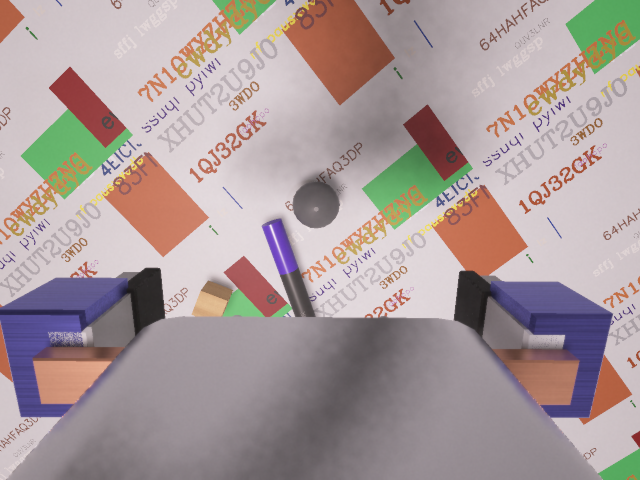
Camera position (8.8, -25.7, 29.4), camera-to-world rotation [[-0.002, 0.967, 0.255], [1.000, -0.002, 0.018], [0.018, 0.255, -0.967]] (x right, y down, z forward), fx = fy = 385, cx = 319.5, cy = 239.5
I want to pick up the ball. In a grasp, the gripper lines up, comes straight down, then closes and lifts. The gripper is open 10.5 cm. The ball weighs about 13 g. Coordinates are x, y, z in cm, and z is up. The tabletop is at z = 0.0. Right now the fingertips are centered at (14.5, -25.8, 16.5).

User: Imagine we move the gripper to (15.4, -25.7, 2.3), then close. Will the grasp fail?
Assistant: Yes.

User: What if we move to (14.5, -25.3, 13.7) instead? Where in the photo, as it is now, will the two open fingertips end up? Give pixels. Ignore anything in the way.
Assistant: (200, 273) and (442, 275)
